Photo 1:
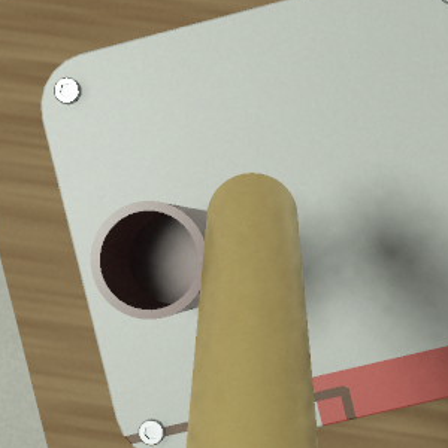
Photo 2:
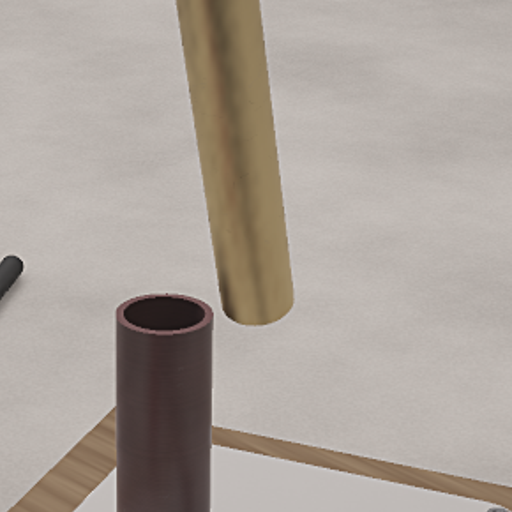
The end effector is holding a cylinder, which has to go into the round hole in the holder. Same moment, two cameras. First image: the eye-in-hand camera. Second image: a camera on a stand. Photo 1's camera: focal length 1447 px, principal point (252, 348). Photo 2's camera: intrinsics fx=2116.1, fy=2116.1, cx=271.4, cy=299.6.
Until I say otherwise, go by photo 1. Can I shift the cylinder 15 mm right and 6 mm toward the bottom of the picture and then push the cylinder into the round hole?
Not yet. That move goes the wrong way. Tilt the cylinder's rear end 6° left and 20° toward the top of the picture, pivoting on its tip. Move the cylinder 15 mm left and 6 mm toward the bottom of the picture. Then slide it straight in.
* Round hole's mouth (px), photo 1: (148, 260)
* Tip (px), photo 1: (252, 216)
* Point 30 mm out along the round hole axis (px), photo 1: (103, 262)
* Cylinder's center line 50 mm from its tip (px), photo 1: (252, 376)
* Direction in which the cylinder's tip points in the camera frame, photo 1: [0.00, -0.40, 0.92]
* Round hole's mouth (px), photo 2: (164, 313)
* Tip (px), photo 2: (257, 300)
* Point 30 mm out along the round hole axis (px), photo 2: (165, 140)
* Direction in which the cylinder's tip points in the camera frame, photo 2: [0.09, 0.72, 0.69]
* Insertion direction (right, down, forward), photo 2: [-0.02, 0.91, 0.41]
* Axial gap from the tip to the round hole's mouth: 4 mm
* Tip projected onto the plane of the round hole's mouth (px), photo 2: (257, 324)
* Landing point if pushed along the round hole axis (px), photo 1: (255, 217)

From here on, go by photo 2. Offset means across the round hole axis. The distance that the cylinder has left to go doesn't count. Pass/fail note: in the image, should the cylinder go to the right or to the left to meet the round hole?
To the left

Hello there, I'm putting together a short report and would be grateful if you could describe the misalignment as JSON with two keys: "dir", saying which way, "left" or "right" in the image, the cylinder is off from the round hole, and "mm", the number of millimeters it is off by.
{"dir": "right", "mm": 15}
